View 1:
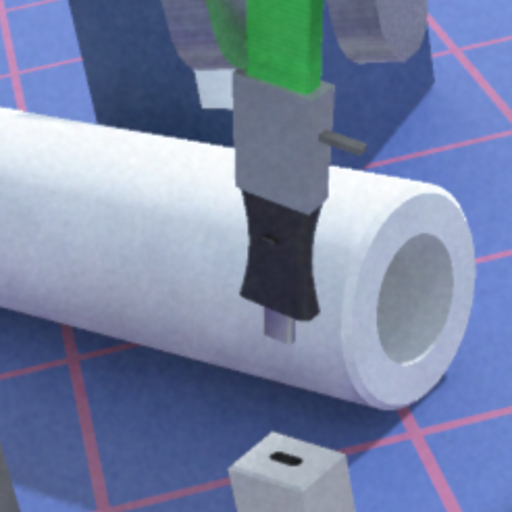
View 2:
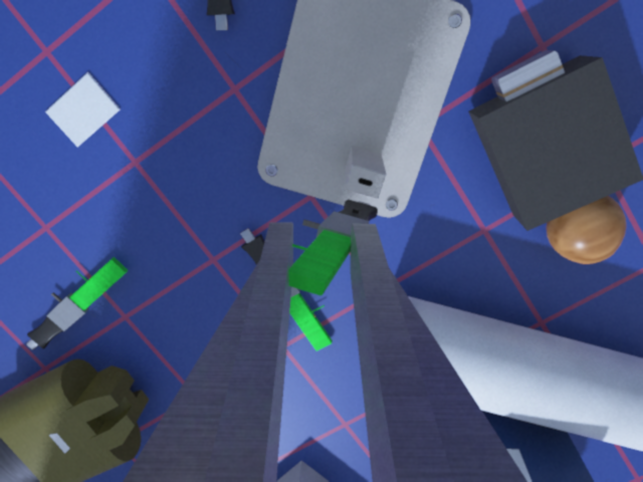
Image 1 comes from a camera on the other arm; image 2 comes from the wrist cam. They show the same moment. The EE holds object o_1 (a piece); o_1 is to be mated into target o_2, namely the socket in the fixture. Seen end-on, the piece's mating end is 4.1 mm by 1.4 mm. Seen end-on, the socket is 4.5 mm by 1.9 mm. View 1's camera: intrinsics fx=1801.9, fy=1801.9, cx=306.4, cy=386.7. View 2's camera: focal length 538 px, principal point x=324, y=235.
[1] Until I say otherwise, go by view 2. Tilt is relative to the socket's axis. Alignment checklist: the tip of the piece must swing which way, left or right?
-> left

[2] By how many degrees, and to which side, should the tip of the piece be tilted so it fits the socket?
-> 12° to the left

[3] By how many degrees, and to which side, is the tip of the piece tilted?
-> 12° to the right

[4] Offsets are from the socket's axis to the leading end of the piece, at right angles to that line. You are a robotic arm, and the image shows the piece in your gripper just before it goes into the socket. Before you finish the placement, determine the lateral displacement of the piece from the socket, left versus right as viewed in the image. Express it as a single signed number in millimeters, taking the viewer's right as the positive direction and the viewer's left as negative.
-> -1 mm

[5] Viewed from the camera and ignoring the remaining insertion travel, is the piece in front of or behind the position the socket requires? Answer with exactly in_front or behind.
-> behind

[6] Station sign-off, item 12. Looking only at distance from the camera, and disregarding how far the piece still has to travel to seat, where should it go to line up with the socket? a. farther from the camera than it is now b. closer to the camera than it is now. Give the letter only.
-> b

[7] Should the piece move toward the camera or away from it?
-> toward

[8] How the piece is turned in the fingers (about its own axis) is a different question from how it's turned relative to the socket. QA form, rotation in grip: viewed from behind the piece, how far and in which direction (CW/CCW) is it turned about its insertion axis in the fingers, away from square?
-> 11° CW

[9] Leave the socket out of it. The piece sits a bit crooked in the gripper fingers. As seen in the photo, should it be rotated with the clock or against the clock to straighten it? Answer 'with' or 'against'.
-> against

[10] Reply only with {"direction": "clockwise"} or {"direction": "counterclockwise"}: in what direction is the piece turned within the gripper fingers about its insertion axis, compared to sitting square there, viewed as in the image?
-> {"direction": "clockwise"}

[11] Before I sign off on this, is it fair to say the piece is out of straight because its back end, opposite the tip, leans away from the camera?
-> No

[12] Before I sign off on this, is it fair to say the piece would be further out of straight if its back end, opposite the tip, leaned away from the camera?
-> No
